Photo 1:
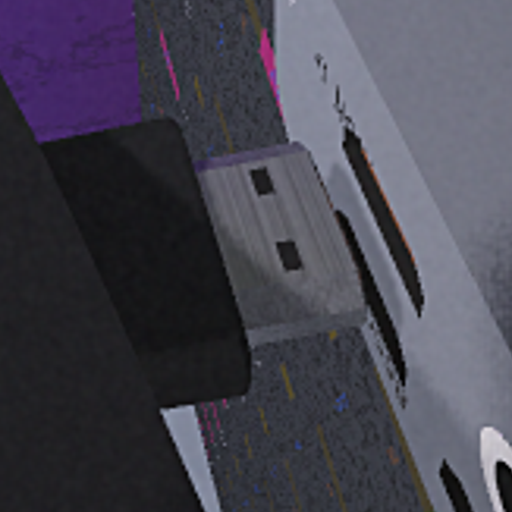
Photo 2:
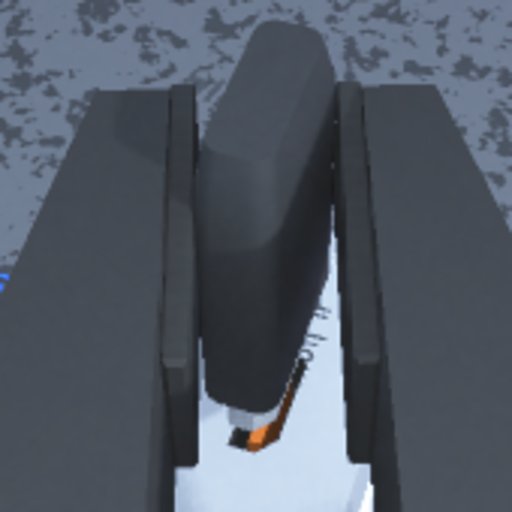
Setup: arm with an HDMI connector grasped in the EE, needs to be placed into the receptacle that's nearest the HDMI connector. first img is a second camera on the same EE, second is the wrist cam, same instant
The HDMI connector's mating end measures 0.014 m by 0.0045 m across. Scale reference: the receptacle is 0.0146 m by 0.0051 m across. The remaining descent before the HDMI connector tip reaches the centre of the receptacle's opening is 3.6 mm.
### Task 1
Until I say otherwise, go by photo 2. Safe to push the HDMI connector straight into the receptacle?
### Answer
Yes. It's lined up and straight, so push it straight in.
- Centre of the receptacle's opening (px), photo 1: (381, 210)
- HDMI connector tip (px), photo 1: (332, 221)
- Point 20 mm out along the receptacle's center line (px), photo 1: (115, 262)
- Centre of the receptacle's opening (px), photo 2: (270, 396)
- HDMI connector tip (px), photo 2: (269, 377)
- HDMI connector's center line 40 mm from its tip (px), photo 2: (265, 124)
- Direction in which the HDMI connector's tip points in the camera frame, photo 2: [0.00, 0.66, 0.76]
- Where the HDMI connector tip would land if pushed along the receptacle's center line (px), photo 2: (270, 396)
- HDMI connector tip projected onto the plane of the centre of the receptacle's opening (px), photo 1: (381, 212)
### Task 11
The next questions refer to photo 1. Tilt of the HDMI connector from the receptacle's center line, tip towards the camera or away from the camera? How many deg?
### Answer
0.0°
